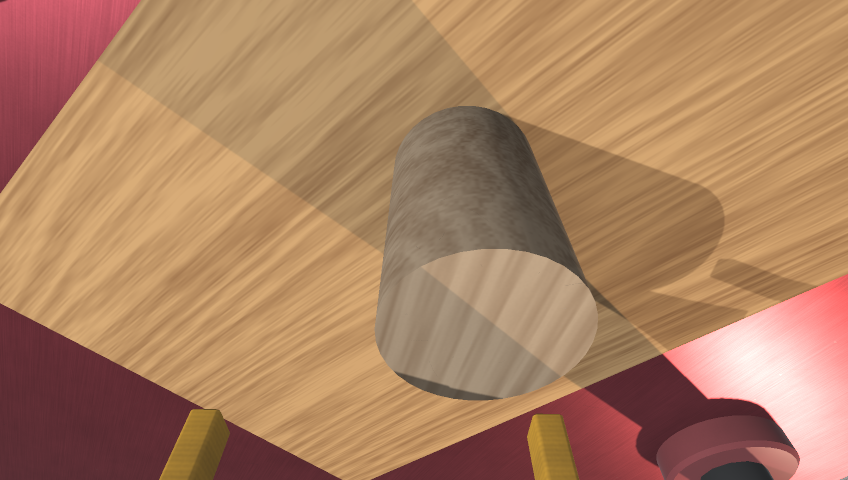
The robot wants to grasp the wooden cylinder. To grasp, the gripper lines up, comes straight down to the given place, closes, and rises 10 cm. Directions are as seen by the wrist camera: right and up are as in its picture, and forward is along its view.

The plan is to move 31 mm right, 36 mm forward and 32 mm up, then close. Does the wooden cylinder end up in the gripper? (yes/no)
yes

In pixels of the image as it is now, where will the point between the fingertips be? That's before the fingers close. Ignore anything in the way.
(484, 281)

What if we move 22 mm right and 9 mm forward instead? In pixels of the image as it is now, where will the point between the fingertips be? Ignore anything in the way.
(463, 409)

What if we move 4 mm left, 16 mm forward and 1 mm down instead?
(368, 404)

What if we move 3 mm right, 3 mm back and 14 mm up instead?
(387, 368)

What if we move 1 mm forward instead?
(378, 421)
